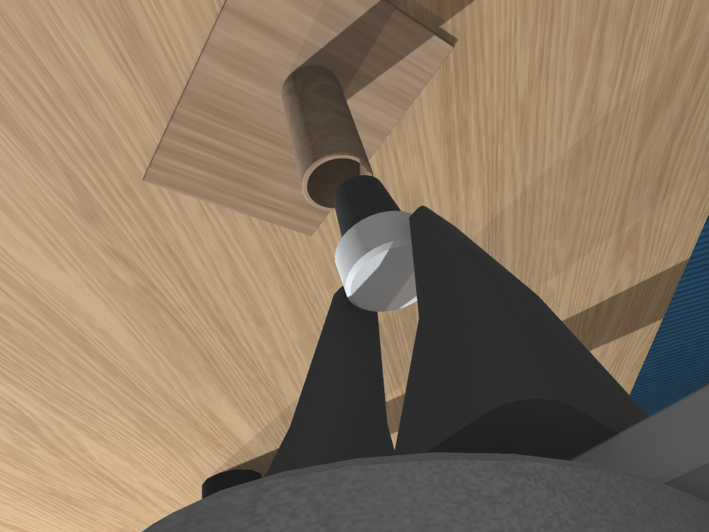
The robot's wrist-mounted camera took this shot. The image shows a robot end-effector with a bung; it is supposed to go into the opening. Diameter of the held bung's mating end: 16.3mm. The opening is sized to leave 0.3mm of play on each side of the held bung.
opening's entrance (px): (338, 184)
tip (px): (359, 196)
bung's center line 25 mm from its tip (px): (389, 264)
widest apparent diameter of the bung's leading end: 52 px
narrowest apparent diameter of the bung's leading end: 39 px
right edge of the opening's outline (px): (368, 174)
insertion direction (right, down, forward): [-0.20, -0.73, 0.66]
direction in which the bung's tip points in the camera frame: [-0.27, -0.70, 0.66]
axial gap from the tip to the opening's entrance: 8.6 mm
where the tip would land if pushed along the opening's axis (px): (352, 176)
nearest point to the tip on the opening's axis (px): (344, 205)
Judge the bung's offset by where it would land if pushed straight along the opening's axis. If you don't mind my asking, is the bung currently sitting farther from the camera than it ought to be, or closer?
closer
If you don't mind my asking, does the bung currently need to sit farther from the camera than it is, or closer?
farther
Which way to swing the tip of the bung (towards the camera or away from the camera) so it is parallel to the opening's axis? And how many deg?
towards, 1 degree
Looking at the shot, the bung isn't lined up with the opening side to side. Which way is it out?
Right
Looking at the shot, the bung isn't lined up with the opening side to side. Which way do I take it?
Left
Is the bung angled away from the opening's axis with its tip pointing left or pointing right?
left
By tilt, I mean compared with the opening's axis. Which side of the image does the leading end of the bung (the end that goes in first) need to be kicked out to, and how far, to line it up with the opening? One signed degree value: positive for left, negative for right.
-4°
